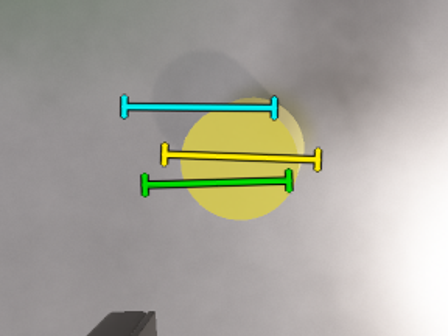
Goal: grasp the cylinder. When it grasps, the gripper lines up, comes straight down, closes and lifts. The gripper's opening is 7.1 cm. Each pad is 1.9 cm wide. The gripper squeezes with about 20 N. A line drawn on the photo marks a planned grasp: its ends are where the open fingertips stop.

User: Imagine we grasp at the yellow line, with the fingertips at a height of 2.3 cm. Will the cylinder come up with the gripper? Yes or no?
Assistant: Yes
